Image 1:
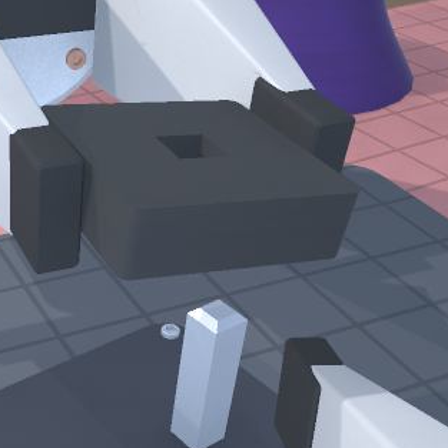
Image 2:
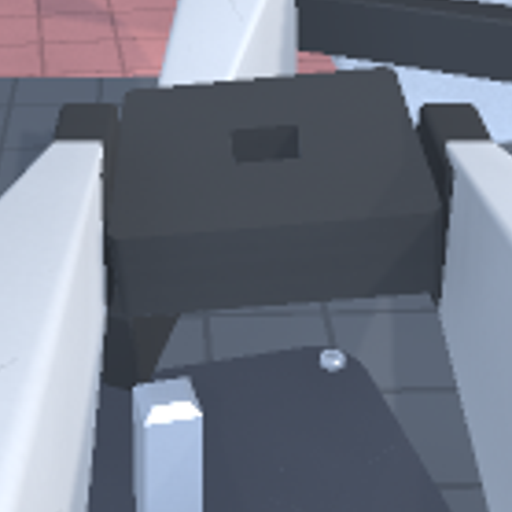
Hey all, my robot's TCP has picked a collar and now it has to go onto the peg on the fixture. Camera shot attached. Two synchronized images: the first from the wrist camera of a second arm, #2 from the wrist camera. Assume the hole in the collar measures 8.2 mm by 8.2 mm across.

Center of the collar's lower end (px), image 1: [177, 211]
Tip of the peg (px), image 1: [218, 310]
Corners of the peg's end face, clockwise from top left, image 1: [199, 307], [219, 299], [237, 312], [217, 321]
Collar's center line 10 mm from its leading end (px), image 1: [190, 150]
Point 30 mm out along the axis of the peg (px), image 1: [245, 157]
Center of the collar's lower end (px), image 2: [271, 218]
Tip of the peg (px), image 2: [167, 392]
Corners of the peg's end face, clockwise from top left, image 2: [145, 383], [180, 377], [189, 401], [153, 407]
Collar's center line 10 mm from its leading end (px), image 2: [265, 148]
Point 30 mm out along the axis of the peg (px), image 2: [165, 194]
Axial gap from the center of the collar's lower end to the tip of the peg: 24.6 mm
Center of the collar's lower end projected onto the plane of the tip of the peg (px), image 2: [264, 375]
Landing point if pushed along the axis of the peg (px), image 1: [162, 336]
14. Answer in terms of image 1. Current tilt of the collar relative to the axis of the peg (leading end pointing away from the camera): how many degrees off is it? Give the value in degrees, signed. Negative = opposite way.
-4
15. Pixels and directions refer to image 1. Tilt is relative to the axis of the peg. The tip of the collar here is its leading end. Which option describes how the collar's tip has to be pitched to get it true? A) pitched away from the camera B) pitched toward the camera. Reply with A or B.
A
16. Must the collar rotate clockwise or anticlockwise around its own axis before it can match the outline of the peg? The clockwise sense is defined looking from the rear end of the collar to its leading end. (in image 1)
Anticlockwise
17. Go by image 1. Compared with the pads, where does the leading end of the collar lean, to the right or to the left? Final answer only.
Left
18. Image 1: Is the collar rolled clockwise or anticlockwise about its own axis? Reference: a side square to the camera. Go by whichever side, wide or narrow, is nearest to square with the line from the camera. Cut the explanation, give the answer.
Anticlockwise
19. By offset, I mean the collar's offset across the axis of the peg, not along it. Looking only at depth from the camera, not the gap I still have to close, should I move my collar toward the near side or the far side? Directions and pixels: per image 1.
Toward the far side.
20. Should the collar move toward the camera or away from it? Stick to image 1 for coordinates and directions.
away
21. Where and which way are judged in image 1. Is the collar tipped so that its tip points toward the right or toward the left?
Its tip points toward the left.
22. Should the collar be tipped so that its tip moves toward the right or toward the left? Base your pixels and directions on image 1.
Its tip should move toward the right.
